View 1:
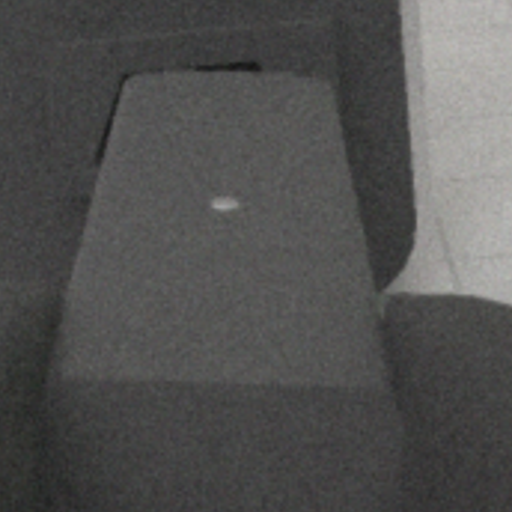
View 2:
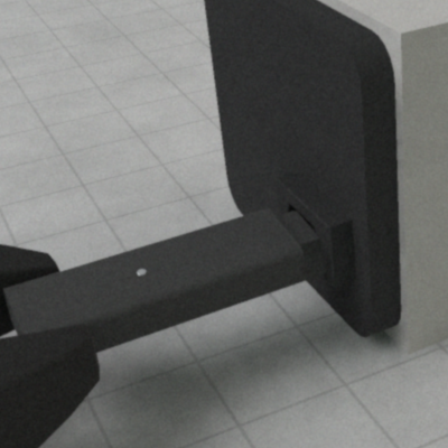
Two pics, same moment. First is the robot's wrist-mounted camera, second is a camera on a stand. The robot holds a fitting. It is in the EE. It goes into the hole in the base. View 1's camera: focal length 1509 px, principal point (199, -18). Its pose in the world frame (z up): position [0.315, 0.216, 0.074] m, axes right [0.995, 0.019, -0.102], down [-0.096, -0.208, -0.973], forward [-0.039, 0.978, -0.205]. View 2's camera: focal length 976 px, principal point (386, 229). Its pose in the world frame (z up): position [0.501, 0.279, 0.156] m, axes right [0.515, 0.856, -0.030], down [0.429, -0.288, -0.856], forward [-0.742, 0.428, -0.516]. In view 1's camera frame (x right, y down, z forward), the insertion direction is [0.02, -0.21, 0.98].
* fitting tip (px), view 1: (227, 108)
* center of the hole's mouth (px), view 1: (195, 111)
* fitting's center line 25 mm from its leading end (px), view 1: (225, 191)
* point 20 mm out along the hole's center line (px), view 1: (189, 175)
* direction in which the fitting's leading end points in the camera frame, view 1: [0.03, -0.21, 0.98]
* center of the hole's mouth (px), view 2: (303, 231)
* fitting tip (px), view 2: (308, 236)
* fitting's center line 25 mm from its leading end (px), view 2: (215, 267)
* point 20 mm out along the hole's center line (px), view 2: (229, 254)
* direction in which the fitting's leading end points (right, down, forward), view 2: [0.86, -0.29, 0.42]
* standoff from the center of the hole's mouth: 0.2 mm
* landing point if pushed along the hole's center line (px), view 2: (309, 236)
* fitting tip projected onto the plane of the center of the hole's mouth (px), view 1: (227, 107)

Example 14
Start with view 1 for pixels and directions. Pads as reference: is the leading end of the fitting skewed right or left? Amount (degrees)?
0°

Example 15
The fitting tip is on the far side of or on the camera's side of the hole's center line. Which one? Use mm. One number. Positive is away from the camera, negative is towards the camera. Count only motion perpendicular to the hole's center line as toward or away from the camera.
-0.6

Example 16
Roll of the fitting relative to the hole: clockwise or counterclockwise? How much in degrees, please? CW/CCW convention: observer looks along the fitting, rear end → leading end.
7° clockwise

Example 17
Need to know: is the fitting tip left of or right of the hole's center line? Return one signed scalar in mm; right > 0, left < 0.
3.3

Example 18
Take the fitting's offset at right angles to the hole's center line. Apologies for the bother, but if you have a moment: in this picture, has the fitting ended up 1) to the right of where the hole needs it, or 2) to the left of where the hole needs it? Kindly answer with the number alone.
1

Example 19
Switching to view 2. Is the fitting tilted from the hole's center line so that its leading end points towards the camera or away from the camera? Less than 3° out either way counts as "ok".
ok
